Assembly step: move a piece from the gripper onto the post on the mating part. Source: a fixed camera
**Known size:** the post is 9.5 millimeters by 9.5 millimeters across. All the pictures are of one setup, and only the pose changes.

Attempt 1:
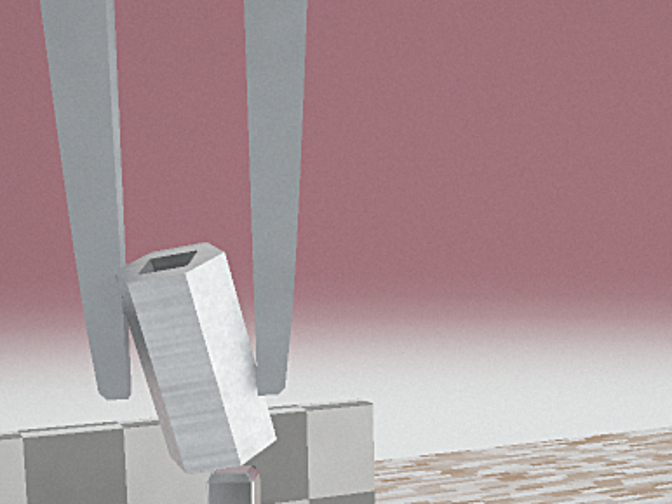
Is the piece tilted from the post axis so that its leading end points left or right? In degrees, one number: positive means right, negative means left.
12.9
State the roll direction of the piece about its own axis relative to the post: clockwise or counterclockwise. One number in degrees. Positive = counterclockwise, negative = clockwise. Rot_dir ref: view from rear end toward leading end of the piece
-2.5
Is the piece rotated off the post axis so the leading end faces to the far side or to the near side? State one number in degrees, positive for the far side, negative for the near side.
11.2

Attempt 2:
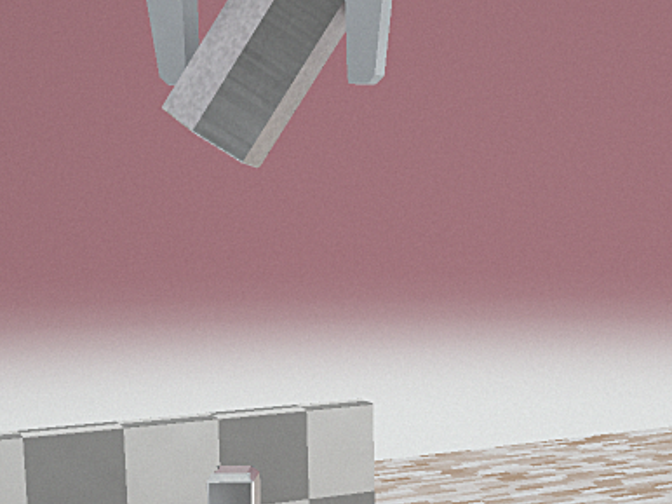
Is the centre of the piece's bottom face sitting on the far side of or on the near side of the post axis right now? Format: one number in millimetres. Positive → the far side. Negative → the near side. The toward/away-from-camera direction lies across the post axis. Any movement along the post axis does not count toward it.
4.5
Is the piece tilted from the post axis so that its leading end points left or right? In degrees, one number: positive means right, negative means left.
-33.5
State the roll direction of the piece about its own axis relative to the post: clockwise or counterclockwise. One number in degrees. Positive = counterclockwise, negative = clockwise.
20.6

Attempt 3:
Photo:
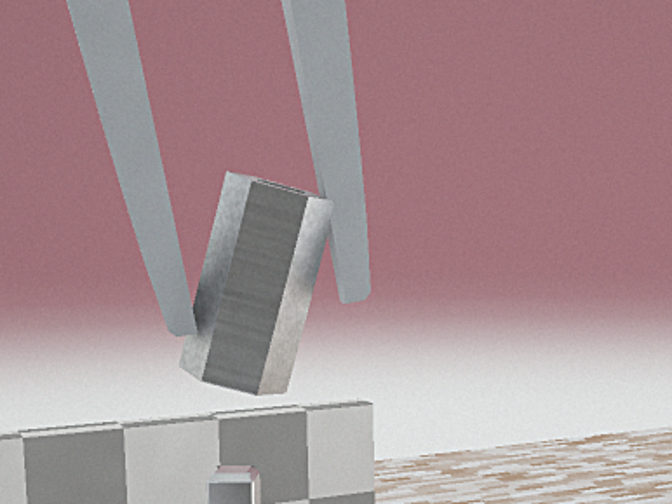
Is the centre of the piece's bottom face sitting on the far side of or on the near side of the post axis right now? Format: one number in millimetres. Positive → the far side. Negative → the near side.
2.8
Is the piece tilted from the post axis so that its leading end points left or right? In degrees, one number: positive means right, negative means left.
-15.8
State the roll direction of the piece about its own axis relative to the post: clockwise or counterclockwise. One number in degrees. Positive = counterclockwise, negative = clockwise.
6.1

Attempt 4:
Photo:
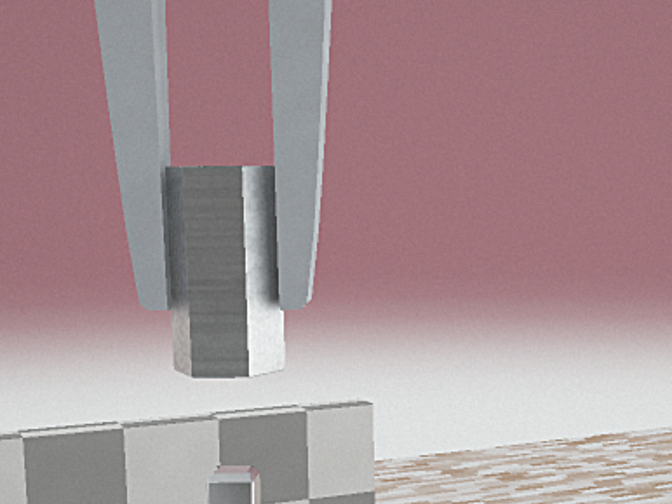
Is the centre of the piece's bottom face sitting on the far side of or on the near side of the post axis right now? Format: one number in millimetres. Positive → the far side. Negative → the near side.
0.0
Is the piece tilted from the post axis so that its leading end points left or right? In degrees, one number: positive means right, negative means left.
0.0
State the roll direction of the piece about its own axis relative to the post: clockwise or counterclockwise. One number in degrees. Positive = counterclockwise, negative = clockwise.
0.0
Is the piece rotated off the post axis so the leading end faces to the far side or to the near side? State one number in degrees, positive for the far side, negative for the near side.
0.0
